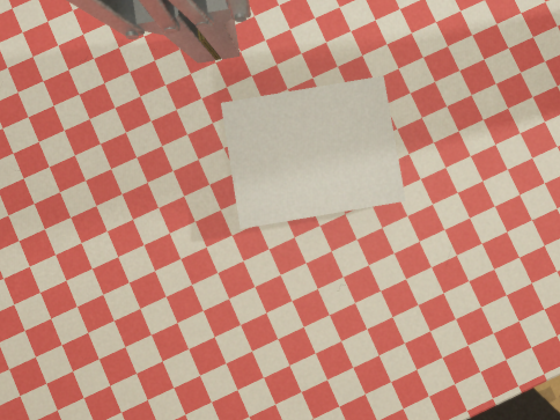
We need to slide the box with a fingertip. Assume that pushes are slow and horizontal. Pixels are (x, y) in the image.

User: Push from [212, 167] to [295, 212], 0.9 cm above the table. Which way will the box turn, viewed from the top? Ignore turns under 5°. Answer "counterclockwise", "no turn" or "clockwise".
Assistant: counterclockwise
